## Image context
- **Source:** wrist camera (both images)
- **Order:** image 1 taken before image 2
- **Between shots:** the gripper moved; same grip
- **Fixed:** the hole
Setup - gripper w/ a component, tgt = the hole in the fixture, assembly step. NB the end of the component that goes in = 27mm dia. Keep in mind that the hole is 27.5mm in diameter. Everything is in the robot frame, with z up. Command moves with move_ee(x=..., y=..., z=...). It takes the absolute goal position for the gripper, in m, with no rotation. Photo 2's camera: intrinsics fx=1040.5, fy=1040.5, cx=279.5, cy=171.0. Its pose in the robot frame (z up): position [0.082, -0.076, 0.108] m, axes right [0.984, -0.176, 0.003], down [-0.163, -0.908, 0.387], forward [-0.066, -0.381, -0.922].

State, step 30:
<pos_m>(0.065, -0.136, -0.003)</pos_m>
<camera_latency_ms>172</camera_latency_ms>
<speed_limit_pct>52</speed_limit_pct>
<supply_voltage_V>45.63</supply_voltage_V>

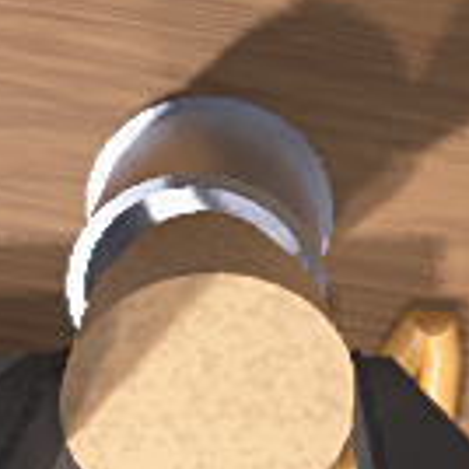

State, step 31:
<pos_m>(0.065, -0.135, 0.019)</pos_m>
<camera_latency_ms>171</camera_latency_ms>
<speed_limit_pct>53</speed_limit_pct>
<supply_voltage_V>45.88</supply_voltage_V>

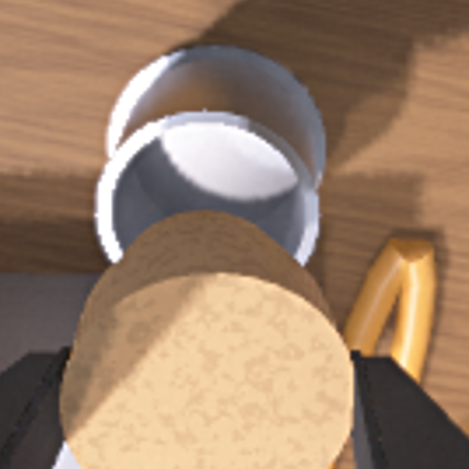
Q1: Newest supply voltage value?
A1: 45.88 V
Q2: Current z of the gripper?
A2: 0.019
